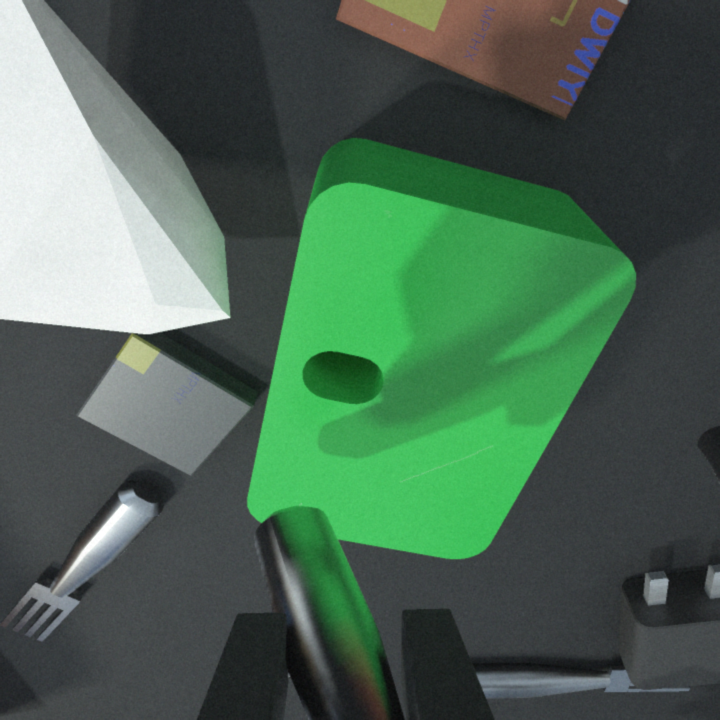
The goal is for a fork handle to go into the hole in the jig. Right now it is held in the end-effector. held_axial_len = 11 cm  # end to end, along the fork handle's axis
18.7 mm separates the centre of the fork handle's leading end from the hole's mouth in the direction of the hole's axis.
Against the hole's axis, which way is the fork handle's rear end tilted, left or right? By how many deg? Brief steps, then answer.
Leading end at (287, 519)
30 mm back along its center line: (326, 627)
If it were straight, that would be at (268, 650)
The difference has a component of 54.8 px right
At about 5.57 px/mm, that's 54.8 / 5.57 = 9.8 mm
Its rear end leans asin(9.8 / 30) = 19° that way, so its leading end points left
So: 19 deg right

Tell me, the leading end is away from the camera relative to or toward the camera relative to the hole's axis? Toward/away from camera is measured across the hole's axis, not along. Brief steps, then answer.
Leading end at (287, 519), hole at (343, 378)
Gap along the axis ≈ 18.7 mm
Pushed straight in, it lands at (296, 461)
Its miss has a component of 87.6 px away from the camera
Scale that way ≈ 3.24 px/mm
Offset = 87.6 / 3.24 = 27.0 mm
So: Away

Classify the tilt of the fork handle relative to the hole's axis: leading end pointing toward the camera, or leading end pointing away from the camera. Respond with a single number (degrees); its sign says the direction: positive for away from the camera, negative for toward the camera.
11

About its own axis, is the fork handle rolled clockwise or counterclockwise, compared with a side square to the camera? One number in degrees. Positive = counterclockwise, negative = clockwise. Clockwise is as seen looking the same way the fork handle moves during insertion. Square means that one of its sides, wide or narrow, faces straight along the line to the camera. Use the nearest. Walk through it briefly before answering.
Across its leading end, its midline runs from (265, 525) to (309, 514)
Square to the camera, that would run from (266, 528) to (308, 511)
So it's rolled about 10° clockwise
So: -10

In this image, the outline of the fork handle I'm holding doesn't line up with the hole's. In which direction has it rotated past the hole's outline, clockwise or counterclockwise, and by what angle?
Counterclockwise, 15°.

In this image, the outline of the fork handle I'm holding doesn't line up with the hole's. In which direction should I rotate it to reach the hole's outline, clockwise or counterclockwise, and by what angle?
Clockwise, 15°.

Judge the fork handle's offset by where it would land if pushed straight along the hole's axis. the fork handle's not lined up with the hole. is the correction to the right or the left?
to the right

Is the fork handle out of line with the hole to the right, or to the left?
left
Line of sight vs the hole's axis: 35 deg
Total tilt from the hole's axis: 22 deg
